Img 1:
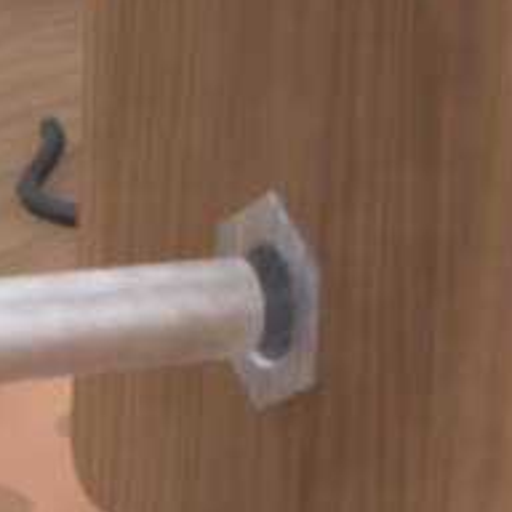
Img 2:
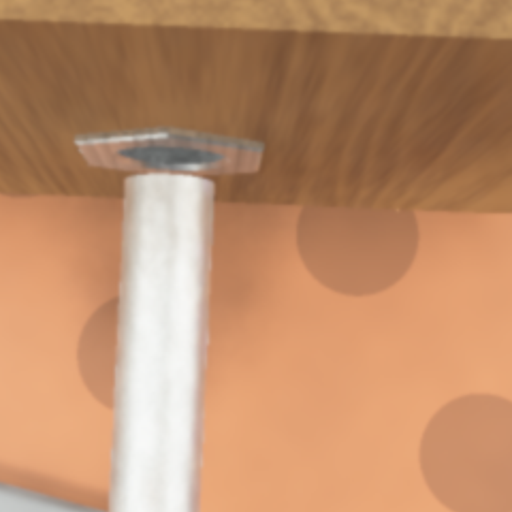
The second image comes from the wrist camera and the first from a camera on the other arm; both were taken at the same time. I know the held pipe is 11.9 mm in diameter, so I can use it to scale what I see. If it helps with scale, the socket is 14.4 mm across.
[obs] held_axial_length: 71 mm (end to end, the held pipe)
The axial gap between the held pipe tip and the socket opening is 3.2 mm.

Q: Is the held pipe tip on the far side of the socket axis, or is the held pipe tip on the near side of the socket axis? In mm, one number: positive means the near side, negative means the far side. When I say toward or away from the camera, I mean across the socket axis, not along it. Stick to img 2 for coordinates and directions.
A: 0
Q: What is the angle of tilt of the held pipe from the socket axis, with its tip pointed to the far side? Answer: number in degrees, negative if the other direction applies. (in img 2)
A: 0
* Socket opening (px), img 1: x=262, y=303
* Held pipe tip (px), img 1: x=239, y=306
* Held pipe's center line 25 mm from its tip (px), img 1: x=47, y=326
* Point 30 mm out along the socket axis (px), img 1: x=32, y=328
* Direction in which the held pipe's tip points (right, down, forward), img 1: [0.83, -0.06, 0.55]
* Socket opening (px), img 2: x=170, y=159
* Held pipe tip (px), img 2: x=169, y=182
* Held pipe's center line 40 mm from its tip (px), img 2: x=155, y=487
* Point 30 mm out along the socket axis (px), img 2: x=160, y=385
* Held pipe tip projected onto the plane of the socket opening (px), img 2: x=170, y=159
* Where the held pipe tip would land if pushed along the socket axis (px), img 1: x=262, y=304
